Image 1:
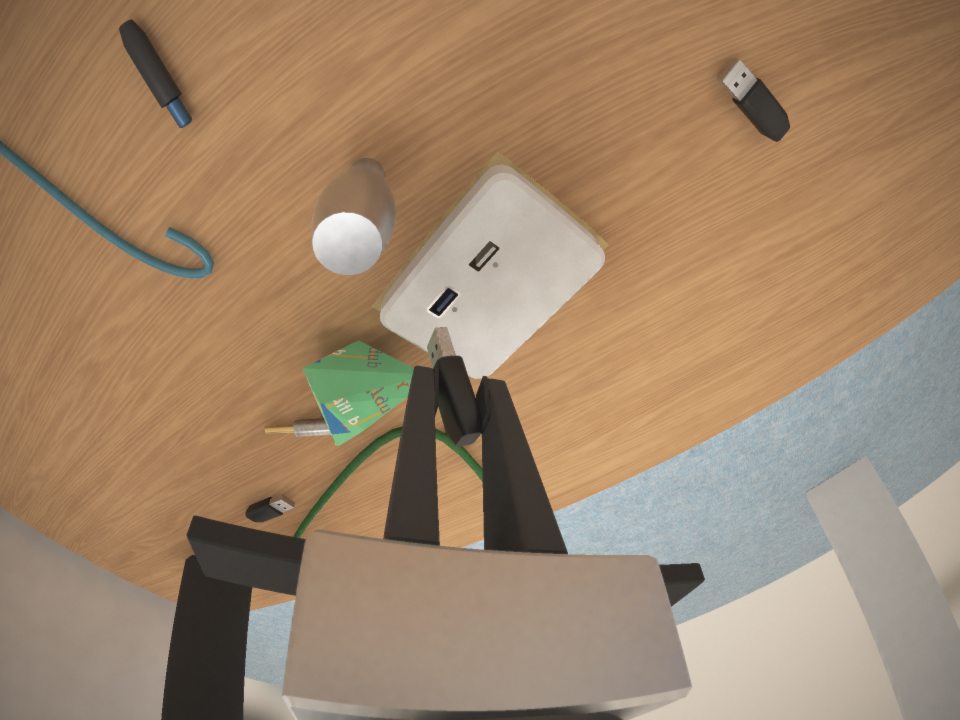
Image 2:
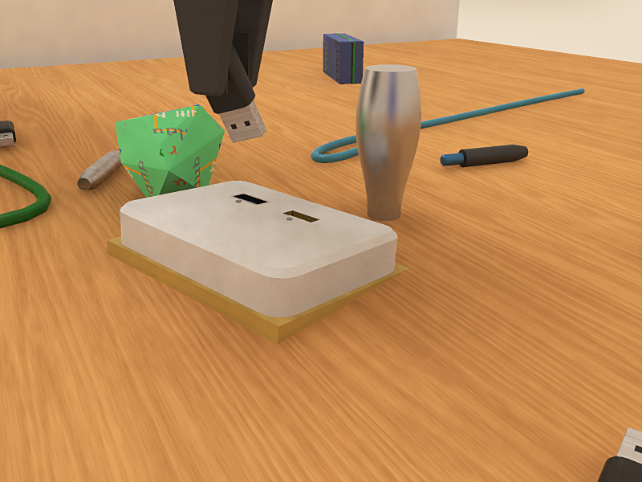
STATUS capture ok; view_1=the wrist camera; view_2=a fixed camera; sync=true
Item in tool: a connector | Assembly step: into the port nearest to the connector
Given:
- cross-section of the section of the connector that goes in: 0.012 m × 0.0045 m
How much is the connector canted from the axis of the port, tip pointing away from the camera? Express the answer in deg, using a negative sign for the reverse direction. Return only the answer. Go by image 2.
12
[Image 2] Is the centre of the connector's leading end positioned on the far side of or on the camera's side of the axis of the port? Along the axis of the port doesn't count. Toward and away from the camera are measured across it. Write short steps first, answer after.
Image 2: tip at (249, 136), port at (250, 199)
Image 1: tip at (436, 336), port at (443, 302)
Let g be the gap along the axis, d the offset away from image 2's camera, and s the offset to the right in image 2
s ≈ -0.5 mm
In image 2 it looks 21.2 mm out along the axis: 0.96 g + 0.28 d = 21.2
In image 1 it looks -2.2 mm across the axis (right is positive): -0.98 d - 0.2 s = -2.2
Solving: g = 21.4 mm, d = 2.3 mm
So: far side
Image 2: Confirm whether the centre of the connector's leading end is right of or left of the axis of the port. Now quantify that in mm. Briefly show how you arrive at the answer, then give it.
Tip at (249, 136), port at (250, 199)
Gap along the axis ≈ 21.4 mm
Pushed straight in, it lands at (248, 197)
Its miss has a component of 1.5 px left
Scale that way ≈ 2.87 px/mm
Offset = 1.5 / 2.87 = 0.5 mm
So: left, 0.5 mm
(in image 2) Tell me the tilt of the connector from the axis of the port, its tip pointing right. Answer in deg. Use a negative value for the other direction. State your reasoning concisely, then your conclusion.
Tip at (249, 136)
10 mm back along its center line: (237, 110)
If it were straight, that would be at (250, 106)
The difference has a component of 12.6 px left
At about 3.03 px/mm, that's 12.6 / 3.03 = 4.2 mm
Its tail end leans asin(4.2 / 10) = 25° that way, so its tip points right
So: 25
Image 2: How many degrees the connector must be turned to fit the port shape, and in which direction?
24° clockwise
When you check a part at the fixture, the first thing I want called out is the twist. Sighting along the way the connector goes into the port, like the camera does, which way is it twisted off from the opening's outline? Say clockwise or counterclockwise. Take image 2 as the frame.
counterclockwise
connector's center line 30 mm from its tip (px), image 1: (460, 414)
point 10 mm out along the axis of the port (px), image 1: (443, 316)
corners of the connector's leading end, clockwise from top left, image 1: (434, 327), (447, 326), (438, 345), (426, 346)
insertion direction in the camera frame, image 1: [-0.05, -0.62, 0.78]
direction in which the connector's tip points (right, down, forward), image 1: [-0.29, -0.85, 0.45]
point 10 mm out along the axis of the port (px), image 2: (250, 171)
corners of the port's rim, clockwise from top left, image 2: (232, 196), (243, 193), (268, 202), (257, 204)
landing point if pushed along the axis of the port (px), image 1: (437, 304)
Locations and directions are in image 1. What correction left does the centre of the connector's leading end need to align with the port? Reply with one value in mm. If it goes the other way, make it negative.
-2.2
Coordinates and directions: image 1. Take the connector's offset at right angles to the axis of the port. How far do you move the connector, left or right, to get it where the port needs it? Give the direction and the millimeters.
2.2 mm right
